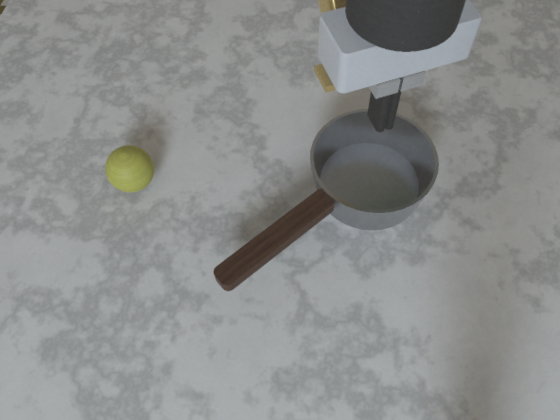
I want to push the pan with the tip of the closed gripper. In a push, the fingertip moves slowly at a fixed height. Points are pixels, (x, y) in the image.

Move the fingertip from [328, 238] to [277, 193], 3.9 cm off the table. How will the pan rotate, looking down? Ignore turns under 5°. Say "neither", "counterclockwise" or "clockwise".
clockwise
